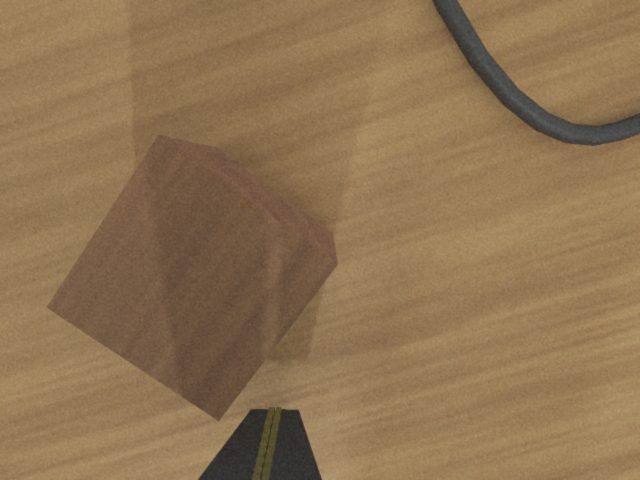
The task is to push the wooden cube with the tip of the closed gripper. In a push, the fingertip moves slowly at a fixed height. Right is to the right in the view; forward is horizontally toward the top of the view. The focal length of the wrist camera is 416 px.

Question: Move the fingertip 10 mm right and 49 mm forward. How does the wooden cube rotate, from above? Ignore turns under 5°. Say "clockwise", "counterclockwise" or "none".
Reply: counterclockwise

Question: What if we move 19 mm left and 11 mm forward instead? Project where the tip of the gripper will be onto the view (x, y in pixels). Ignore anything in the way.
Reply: (200, 398)

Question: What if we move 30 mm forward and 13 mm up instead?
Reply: (266, 347)
